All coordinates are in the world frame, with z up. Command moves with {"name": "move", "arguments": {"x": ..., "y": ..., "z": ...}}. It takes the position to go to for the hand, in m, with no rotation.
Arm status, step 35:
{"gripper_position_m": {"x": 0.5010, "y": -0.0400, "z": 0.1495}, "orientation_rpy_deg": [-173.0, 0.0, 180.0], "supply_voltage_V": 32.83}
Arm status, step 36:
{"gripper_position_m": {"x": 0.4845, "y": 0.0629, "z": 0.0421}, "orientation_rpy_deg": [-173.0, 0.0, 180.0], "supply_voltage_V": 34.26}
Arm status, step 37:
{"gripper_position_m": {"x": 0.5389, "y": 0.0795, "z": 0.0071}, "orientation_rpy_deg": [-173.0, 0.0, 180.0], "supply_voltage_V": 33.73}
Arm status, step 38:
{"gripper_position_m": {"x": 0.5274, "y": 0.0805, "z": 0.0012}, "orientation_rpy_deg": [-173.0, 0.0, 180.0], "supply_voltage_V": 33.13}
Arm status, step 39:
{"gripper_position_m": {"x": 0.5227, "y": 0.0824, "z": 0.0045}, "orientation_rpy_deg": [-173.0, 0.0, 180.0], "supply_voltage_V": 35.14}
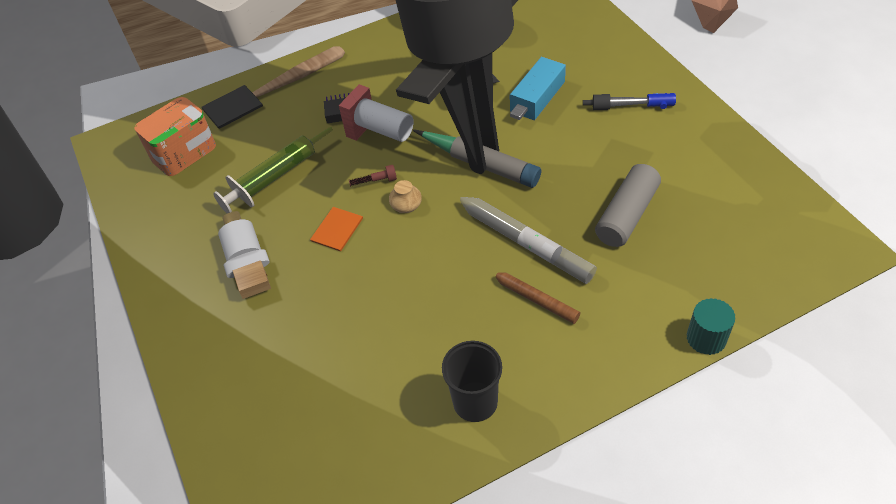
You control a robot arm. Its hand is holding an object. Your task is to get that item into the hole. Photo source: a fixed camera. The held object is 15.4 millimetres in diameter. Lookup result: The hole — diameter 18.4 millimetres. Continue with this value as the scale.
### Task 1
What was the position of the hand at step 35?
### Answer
{"x": 0.5010, "y": -0.0400, "z": 0.1495}
